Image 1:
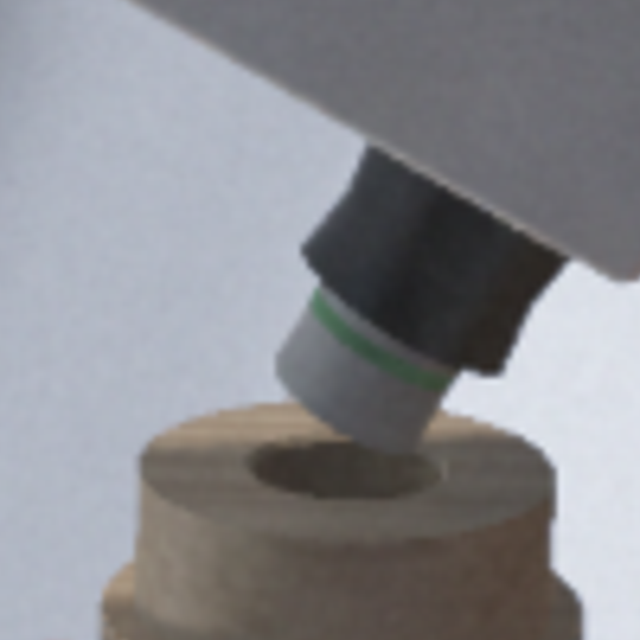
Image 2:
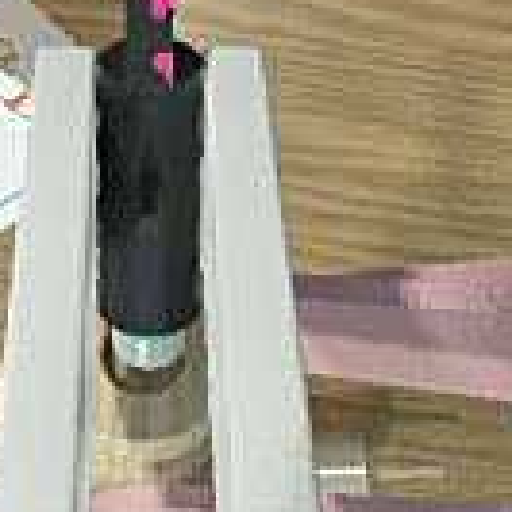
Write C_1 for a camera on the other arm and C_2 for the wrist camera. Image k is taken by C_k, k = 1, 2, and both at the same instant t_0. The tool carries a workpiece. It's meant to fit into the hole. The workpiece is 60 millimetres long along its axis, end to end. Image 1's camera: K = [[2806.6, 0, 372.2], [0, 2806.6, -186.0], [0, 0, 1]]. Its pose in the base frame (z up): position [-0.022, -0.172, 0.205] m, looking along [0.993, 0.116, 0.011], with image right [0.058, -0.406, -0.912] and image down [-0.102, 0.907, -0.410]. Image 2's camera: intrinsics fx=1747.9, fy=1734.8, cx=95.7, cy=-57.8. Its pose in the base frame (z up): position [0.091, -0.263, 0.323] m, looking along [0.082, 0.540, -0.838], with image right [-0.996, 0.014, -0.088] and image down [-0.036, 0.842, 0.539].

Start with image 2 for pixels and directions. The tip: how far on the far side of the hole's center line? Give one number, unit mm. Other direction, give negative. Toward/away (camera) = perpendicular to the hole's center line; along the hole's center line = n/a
0

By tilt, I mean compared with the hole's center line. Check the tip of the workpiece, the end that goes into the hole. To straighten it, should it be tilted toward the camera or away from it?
Away from it

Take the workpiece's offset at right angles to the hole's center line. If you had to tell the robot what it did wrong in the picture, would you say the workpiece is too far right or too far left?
I'd say it's too far right.

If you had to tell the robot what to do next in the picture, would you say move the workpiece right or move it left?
I'd say move it left.

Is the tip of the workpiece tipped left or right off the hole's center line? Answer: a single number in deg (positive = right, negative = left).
-3

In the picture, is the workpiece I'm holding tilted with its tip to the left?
Yes
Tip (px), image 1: (341, 406)
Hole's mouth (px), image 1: (347, 464)
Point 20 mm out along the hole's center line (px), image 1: (360, 22)
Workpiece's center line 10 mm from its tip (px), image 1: (458, 217)
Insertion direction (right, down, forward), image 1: [-0.03, 0.99, 0.10]
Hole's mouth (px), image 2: (142, 353)
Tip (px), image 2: (148, 345)
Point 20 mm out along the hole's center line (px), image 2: (137, 272)
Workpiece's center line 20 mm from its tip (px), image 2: (149, 181)
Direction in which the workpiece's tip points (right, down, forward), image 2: [0.01, 0.90, 0.44]
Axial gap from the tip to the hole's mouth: 3 mm
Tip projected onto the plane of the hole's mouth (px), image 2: (149, 356)
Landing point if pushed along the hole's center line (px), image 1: (339, 470)
